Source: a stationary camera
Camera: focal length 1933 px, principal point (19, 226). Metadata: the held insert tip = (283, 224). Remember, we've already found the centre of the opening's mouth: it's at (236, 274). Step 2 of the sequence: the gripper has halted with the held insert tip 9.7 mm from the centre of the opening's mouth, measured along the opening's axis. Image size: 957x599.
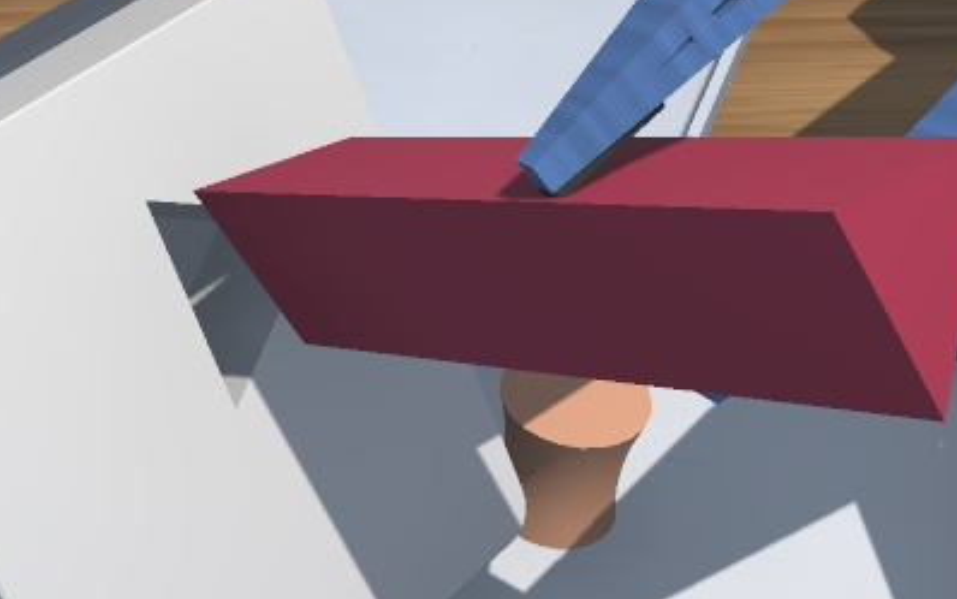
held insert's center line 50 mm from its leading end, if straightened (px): (560, 203)

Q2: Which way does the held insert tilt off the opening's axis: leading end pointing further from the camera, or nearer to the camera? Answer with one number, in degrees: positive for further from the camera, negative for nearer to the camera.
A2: -1
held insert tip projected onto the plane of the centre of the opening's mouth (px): (239, 227)

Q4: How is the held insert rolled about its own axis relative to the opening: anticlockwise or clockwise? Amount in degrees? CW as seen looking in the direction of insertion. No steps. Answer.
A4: anticlockwise, 18 deg

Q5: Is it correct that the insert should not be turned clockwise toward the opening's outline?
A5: No
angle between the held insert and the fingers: 66 deg
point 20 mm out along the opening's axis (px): (331, 269)
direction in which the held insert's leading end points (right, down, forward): [-0.58, -0.04, 0.81]
